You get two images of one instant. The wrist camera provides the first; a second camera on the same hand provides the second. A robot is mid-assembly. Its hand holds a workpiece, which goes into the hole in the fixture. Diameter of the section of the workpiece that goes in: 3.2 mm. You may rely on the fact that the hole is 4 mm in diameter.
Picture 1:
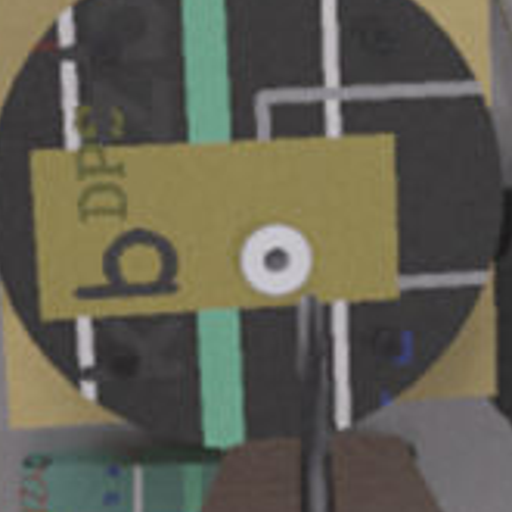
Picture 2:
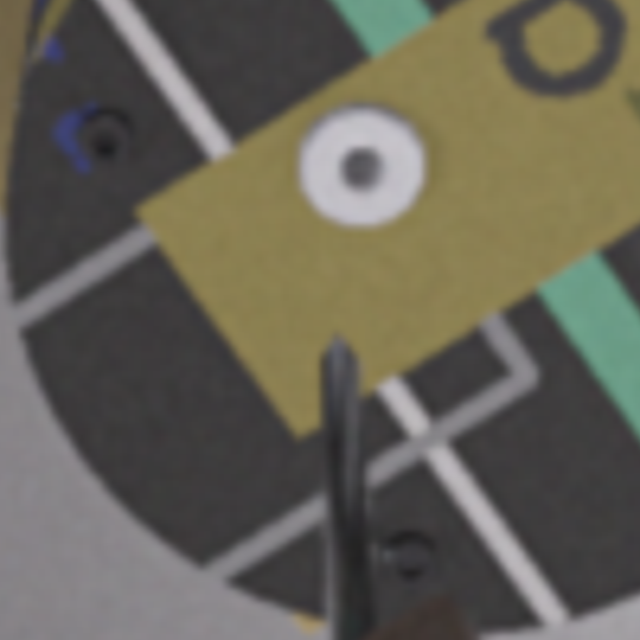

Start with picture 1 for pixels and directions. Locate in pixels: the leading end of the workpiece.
x=309, y=293
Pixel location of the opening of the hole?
x=276, y=261
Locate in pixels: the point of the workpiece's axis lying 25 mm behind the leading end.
x=312, y=371
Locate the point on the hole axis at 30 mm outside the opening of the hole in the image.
x=285, y=315
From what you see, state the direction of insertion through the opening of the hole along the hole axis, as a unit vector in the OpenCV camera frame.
[-0.12, -0.13, 0.98]
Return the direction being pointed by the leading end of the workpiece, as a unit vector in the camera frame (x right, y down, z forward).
[-0.07, -0.24, 0.97]
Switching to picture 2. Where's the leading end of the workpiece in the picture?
x=338, y=336
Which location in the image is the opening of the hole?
x=362, y=169
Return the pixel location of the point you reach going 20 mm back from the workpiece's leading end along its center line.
x=345, y=473
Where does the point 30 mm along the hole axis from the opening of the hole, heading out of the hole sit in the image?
x=383, y=387
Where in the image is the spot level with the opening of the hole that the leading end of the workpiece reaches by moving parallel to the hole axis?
x=327, y=193
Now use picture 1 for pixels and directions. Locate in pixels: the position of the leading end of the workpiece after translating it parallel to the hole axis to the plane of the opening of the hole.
x=300, y=259
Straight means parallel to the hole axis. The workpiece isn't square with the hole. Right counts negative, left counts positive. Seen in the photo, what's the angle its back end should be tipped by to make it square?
-3°
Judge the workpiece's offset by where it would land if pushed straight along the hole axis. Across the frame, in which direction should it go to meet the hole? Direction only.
left
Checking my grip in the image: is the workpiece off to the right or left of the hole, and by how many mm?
Right, 3.7 mm
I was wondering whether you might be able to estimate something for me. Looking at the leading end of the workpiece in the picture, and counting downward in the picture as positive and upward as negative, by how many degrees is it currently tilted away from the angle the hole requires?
-7°
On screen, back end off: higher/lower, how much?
Lower, 7°
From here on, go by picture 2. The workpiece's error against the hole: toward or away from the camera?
Away
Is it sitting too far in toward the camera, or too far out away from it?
Too far out away from it
